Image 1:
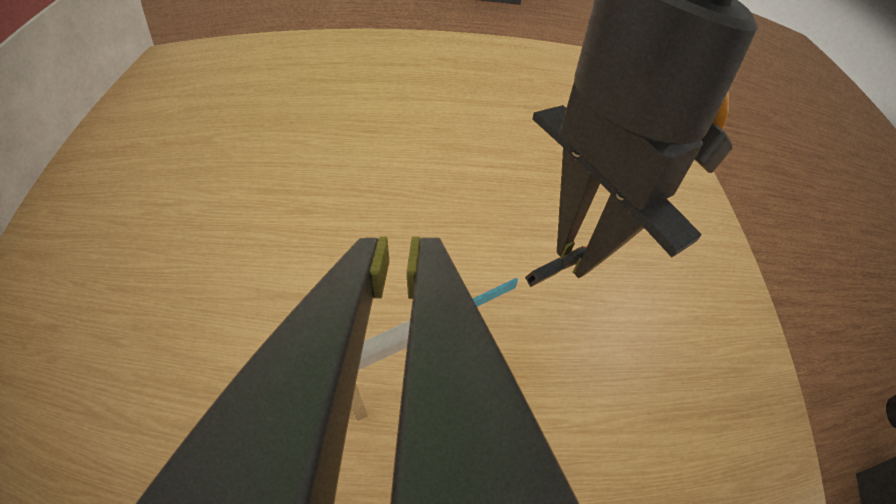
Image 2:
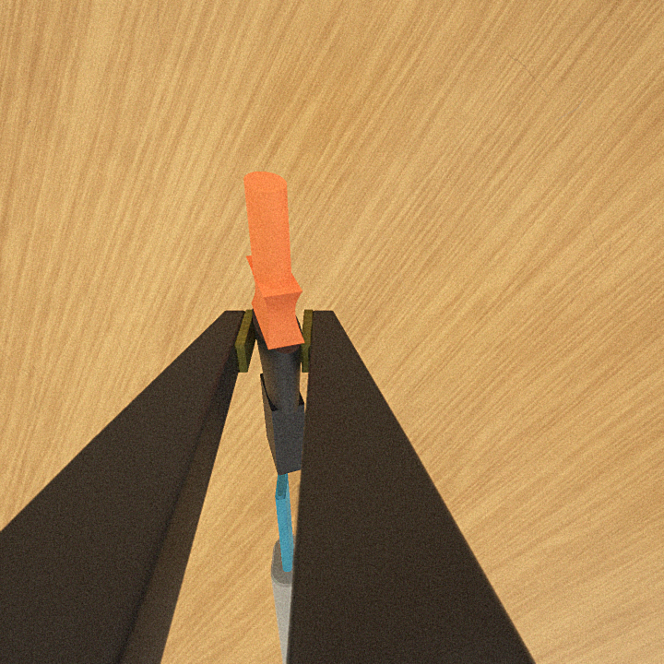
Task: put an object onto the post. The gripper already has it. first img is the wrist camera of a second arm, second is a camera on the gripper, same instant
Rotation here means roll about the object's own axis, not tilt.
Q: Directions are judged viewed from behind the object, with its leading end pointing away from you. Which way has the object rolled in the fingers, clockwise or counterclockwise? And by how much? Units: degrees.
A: 18° counterclockwise
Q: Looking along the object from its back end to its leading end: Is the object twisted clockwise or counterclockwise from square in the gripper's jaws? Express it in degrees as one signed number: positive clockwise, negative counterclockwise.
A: -18
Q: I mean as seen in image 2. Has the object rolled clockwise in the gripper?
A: no
